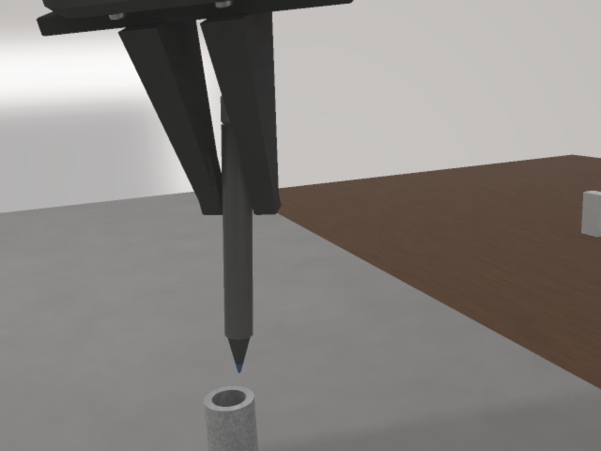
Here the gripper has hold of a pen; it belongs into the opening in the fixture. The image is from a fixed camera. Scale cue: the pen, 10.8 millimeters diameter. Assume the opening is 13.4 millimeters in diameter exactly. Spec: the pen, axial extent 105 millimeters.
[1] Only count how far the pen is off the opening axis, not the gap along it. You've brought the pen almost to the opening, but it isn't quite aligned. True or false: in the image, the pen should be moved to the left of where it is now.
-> True

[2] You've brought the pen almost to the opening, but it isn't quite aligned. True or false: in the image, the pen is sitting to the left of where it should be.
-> False

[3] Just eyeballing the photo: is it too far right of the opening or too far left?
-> It's too far right.

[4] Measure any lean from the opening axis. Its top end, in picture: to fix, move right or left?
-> left
